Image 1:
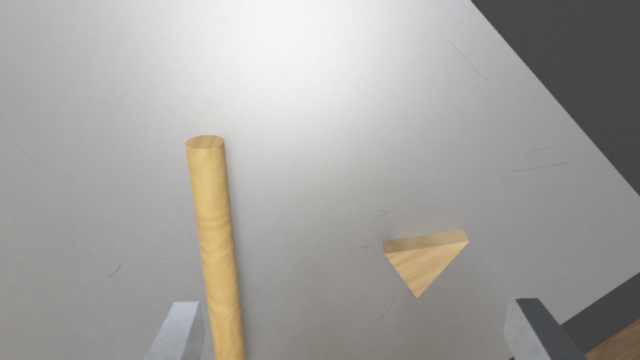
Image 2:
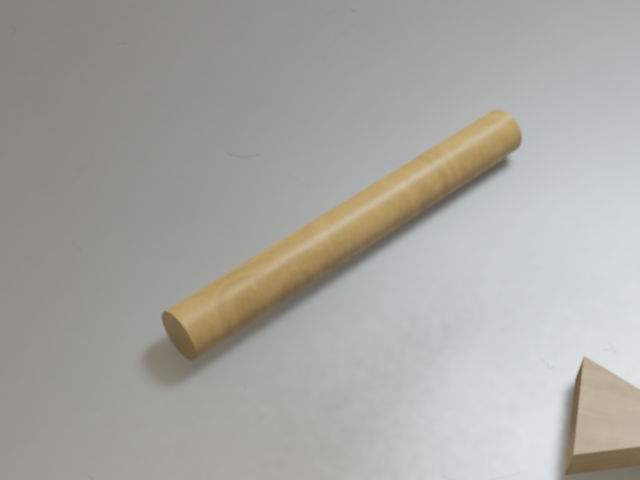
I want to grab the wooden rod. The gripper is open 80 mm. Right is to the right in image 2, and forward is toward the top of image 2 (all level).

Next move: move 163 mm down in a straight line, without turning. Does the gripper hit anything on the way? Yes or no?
Yes
